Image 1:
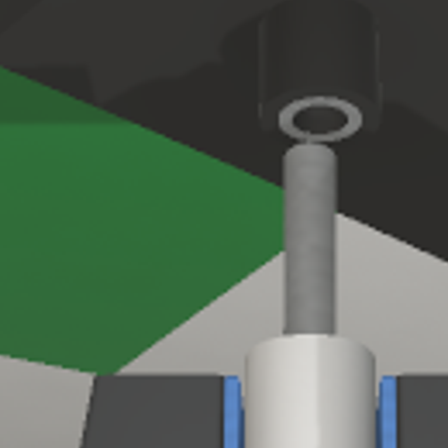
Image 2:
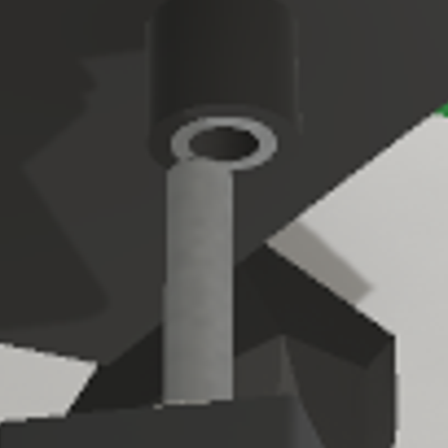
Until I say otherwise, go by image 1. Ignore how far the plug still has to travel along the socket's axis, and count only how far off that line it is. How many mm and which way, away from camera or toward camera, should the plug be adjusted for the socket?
1.4 mm toward the camera.
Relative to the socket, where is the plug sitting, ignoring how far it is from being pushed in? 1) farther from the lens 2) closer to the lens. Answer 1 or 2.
1
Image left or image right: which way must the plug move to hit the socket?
Image right
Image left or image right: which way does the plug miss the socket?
Image left
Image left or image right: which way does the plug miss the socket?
Image left
